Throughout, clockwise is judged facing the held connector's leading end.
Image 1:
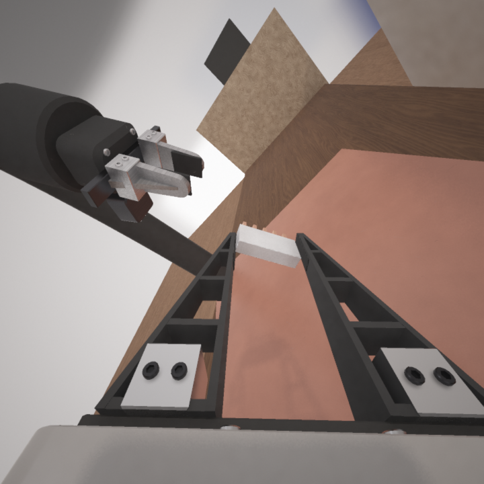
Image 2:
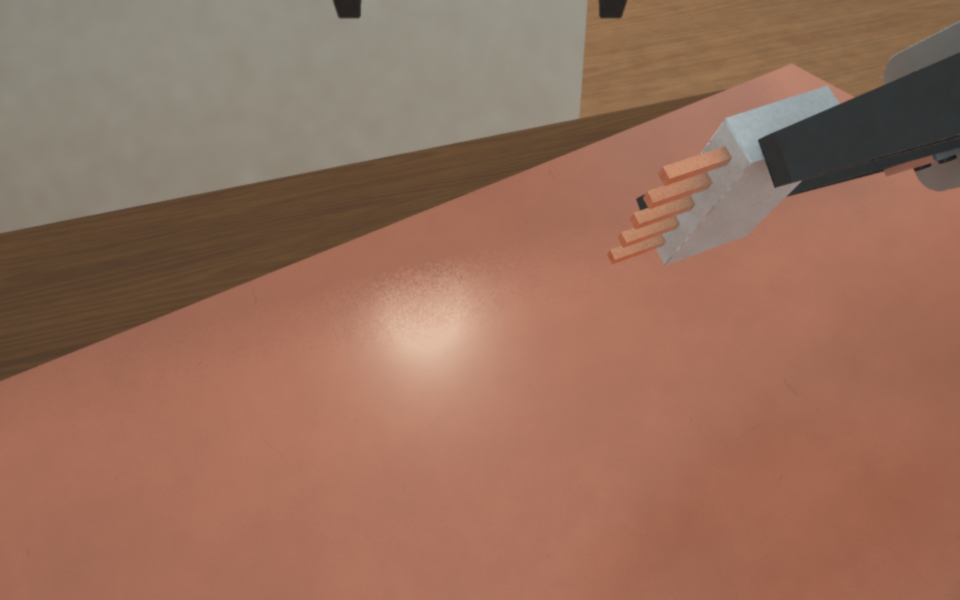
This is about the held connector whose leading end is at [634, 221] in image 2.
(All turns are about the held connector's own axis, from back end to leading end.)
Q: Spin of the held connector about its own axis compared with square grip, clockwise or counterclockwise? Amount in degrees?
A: counterclockwise, 18°

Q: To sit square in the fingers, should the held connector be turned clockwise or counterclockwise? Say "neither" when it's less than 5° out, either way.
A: clockwise
